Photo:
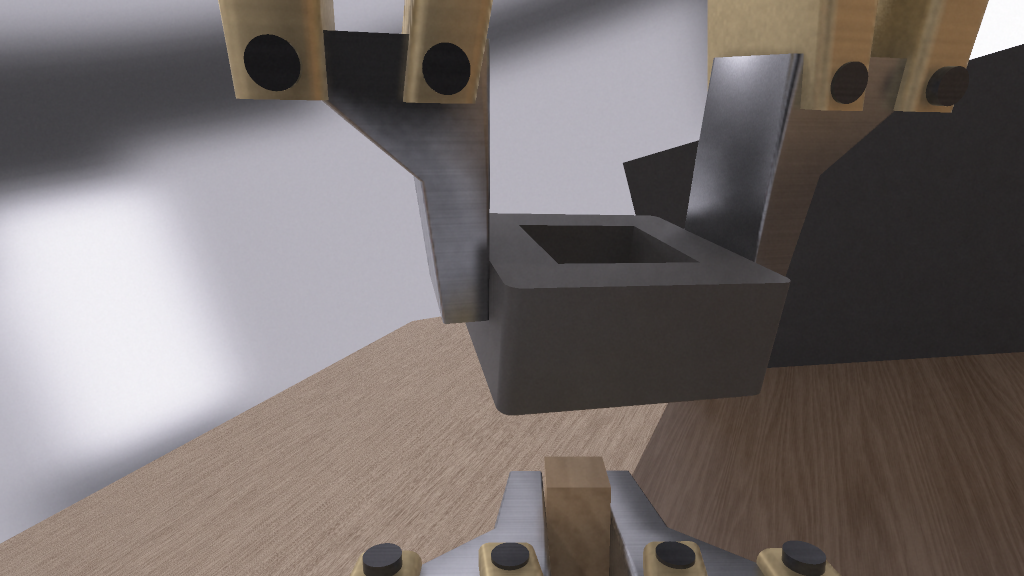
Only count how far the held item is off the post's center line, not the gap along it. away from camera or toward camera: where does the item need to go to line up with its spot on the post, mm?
toward camera, 5 mm
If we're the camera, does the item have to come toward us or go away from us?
toward us
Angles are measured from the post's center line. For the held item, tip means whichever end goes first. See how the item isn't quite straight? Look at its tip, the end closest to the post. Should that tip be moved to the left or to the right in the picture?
Right
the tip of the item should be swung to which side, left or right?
right
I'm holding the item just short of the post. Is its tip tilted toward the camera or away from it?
Away from the camera.
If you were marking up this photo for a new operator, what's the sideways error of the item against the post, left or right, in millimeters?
Right, 2 mm
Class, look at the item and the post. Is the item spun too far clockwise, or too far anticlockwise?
anticlockwise
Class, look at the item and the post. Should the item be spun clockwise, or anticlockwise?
clockwise
